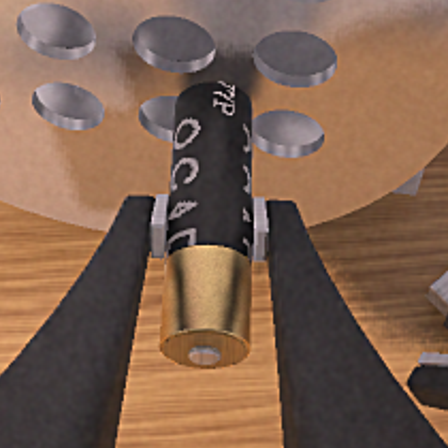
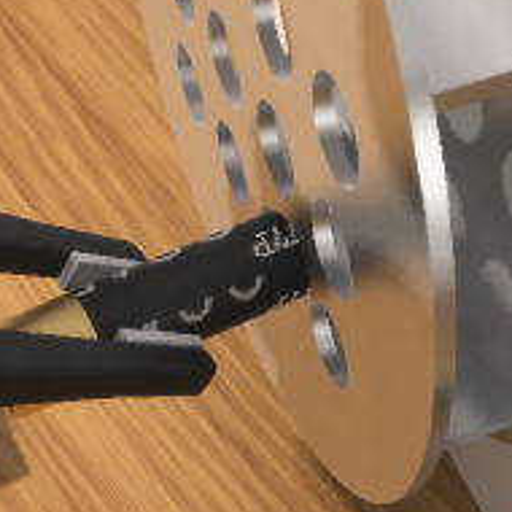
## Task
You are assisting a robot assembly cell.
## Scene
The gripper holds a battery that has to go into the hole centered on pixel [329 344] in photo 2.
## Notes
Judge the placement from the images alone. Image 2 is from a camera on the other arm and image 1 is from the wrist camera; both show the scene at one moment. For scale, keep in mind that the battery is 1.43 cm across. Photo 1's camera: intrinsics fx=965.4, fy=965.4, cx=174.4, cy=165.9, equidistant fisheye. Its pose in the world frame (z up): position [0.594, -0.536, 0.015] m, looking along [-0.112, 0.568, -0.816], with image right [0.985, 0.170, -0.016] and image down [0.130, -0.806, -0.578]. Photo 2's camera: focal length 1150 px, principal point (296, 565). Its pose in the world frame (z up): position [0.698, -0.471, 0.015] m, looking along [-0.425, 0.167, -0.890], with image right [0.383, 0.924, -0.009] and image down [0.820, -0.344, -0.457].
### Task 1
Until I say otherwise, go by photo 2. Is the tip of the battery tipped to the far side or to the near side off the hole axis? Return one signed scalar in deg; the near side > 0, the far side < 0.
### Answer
-5.4
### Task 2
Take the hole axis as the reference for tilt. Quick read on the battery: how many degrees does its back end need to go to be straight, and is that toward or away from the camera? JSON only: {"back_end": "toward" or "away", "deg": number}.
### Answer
{"back_end": "away", "deg": 5.4}
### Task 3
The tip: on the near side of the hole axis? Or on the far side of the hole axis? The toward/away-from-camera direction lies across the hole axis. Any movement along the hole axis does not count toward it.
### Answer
far side
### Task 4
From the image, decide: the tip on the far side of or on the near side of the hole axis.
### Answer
far side
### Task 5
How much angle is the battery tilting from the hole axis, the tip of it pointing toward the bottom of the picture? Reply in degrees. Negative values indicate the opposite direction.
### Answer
-4.6
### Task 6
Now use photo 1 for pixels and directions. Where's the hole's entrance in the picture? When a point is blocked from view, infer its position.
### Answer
(286, 134)
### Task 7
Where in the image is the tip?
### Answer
(213, 105)
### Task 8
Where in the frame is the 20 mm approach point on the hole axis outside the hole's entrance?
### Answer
(274, 222)
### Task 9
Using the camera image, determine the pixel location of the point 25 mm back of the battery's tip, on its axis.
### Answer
(209, 218)
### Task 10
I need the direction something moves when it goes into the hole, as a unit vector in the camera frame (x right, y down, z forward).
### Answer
[0.17, -0.81, 0.57]
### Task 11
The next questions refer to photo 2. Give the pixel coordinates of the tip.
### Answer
(289, 253)
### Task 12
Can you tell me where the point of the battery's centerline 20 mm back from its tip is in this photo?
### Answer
(176, 300)
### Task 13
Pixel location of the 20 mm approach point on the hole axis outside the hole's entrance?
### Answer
(211, 384)
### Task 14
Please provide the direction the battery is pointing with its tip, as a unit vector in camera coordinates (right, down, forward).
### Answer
[0.87, -0.43, 0.24]
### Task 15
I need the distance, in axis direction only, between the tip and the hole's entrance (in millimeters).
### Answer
0.9
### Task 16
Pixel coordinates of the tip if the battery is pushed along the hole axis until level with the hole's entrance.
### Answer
(295, 251)
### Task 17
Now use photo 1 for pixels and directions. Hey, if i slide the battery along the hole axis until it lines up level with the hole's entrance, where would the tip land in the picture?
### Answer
(214, 101)
